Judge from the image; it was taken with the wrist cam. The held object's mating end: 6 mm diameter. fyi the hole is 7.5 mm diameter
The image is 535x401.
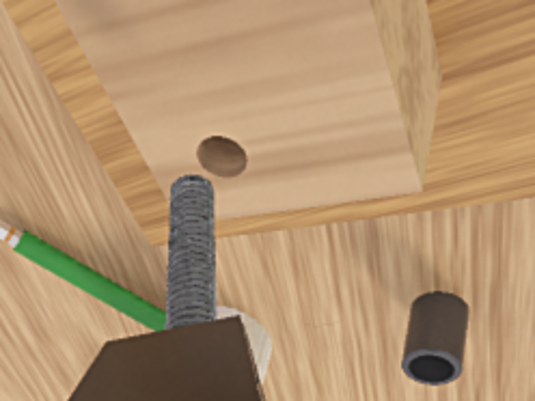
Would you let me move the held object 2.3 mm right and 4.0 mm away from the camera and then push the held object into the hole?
No. Swing the held object's rear end 12° left and 10° away from the camera, pivoting on its leading end. Then make that move, and guide it straight in.
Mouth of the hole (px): [221, 157]
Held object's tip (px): [192, 191]
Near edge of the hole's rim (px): [228, 138]
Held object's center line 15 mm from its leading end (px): [191, 270]
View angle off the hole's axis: 44°
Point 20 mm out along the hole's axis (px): [186, 262]
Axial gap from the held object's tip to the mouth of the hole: 11.9 mm
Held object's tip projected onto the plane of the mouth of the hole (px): [213, 130]
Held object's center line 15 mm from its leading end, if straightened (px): [161, 277]
